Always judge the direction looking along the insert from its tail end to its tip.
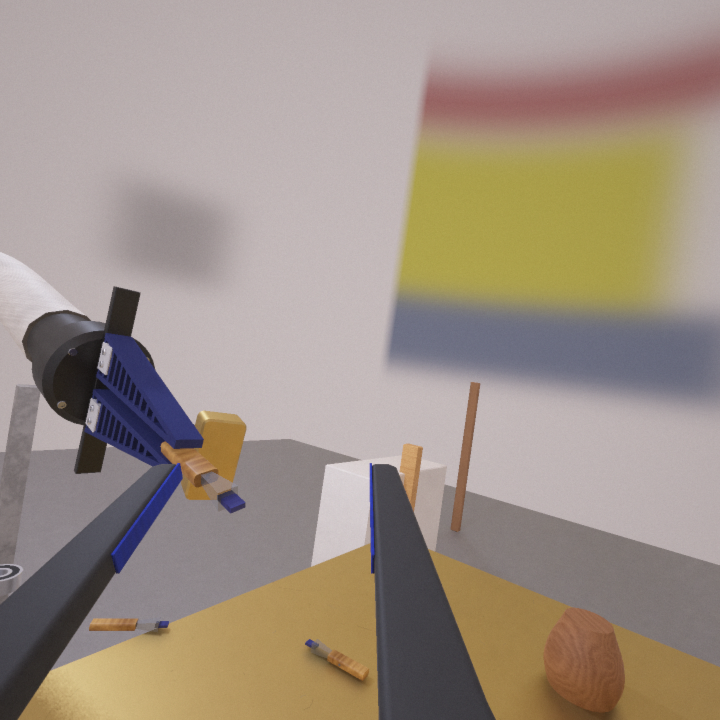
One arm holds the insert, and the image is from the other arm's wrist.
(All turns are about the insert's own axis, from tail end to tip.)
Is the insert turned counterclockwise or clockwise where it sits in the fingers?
Clockwise
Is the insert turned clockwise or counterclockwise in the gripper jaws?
Clockwise
